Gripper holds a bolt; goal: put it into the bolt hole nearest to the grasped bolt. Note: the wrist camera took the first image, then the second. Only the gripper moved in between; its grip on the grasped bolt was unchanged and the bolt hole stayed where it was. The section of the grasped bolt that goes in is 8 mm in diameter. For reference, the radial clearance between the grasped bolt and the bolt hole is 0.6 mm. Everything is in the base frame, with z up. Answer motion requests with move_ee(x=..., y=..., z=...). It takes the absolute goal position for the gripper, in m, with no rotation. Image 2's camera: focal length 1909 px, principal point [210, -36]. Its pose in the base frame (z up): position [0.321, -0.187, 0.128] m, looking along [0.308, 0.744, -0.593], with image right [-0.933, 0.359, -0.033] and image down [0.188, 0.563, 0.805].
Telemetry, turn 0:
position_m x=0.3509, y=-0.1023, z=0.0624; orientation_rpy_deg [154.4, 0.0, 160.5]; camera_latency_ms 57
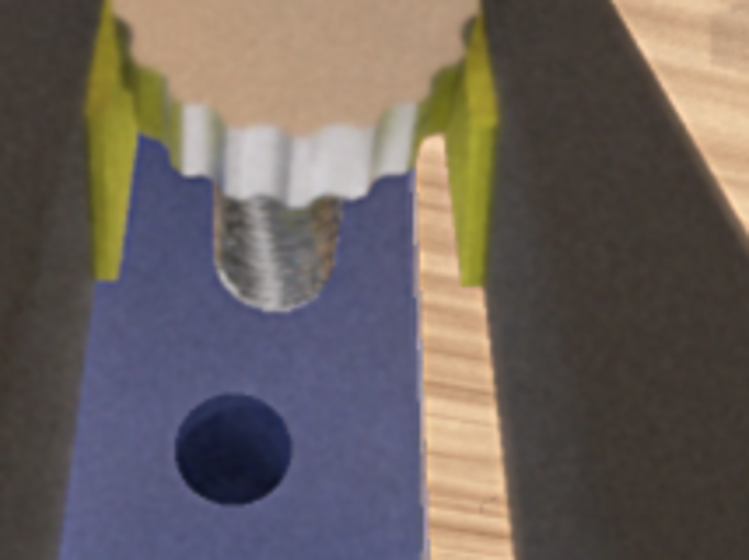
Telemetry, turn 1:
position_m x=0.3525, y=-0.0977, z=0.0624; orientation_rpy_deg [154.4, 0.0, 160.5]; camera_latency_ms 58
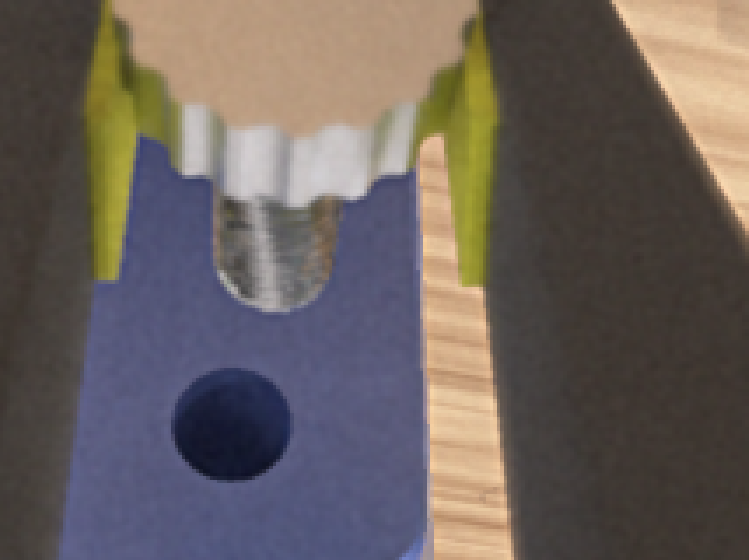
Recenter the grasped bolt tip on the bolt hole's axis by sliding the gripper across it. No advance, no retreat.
move_ee(x=0.3556, y=-0.0988, z=0.0626)
